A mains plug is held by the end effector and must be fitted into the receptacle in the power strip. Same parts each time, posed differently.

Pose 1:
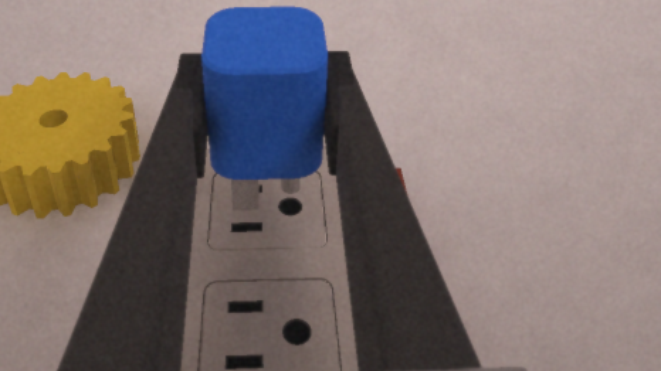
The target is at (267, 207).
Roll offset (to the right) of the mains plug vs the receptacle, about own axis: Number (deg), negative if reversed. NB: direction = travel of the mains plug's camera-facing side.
0

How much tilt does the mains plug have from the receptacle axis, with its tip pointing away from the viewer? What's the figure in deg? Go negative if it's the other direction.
0
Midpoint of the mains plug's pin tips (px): (266, 188)

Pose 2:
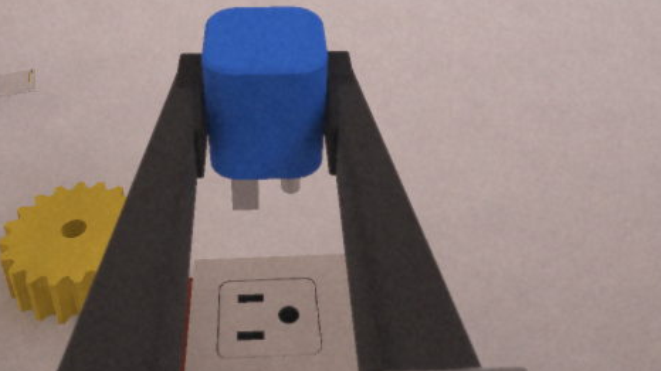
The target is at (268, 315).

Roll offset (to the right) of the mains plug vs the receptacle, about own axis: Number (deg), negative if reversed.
-1

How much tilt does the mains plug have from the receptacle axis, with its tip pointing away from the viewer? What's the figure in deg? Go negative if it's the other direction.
5
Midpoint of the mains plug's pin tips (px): (266, 188)

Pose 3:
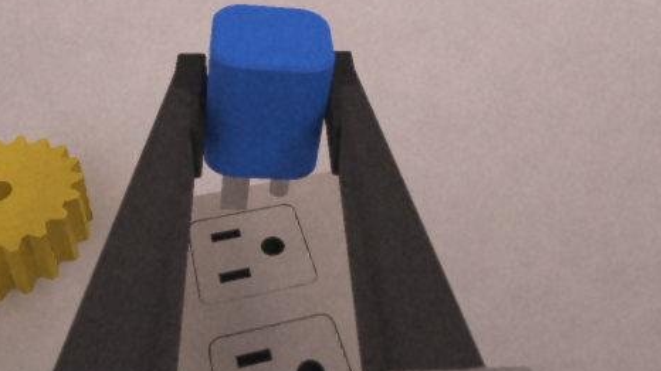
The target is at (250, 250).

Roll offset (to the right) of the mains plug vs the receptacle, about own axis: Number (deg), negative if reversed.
-12

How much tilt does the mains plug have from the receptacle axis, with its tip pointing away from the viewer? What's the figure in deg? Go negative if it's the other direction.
-1
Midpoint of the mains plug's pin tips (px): (254, 190)

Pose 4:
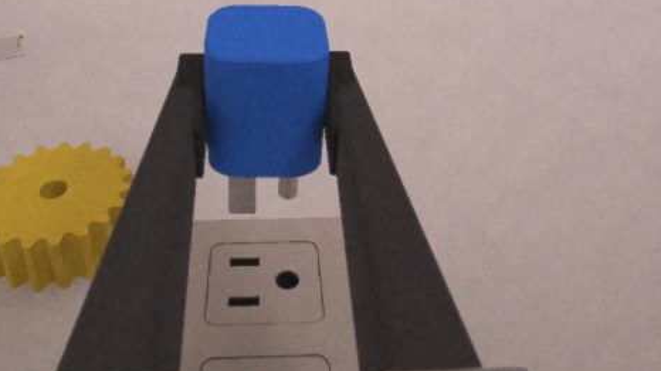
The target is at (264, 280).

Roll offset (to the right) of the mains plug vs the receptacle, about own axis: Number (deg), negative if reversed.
0

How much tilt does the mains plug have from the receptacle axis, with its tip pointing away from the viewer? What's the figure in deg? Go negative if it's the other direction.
0
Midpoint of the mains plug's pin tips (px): (263, 194)

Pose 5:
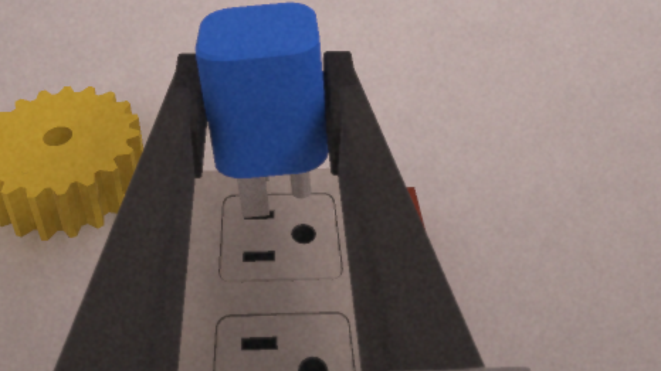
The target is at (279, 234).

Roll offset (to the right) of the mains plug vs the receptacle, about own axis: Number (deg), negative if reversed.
0

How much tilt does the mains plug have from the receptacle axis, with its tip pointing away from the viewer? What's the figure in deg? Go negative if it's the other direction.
-8
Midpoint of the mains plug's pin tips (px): (277, 195)

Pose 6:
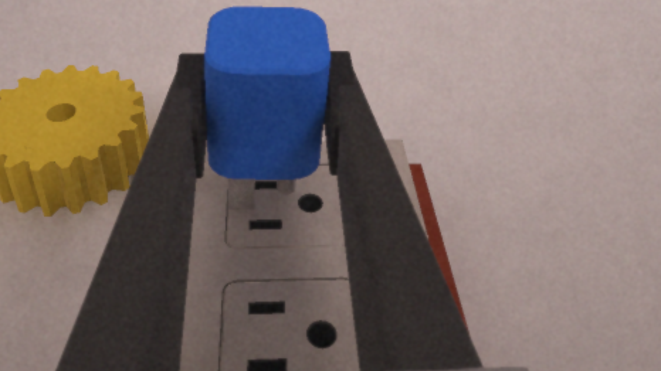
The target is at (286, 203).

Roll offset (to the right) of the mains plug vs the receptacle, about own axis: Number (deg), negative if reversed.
0

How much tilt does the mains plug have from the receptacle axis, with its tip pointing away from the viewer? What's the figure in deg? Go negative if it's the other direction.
0
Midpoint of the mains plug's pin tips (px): (262, 188)

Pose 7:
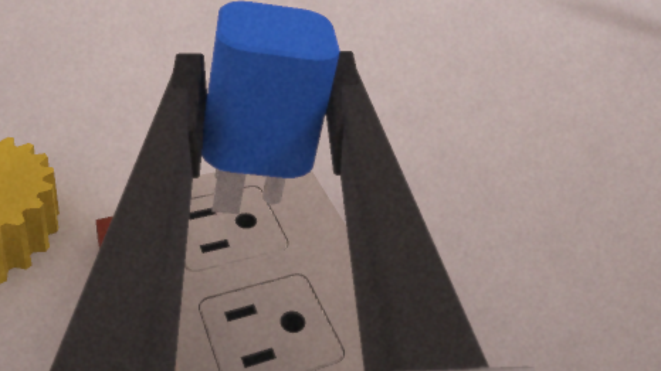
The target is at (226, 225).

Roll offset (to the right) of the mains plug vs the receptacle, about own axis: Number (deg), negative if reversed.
-20

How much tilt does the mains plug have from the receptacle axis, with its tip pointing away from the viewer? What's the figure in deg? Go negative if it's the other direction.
-5
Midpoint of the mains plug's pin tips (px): (247, 196)

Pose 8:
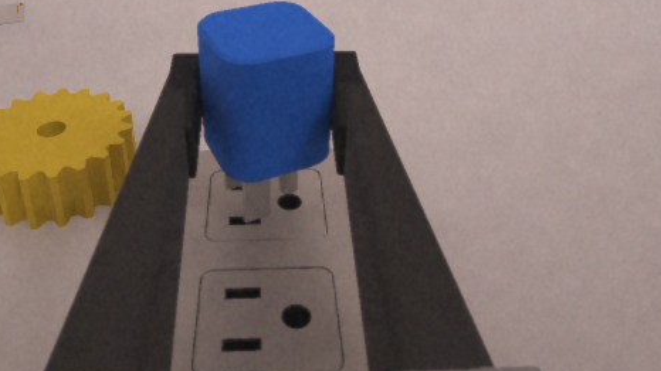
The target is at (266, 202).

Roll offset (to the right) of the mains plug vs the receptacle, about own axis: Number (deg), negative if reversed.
23

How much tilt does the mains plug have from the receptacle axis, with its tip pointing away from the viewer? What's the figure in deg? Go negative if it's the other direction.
0
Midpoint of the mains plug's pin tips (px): (266, 195)
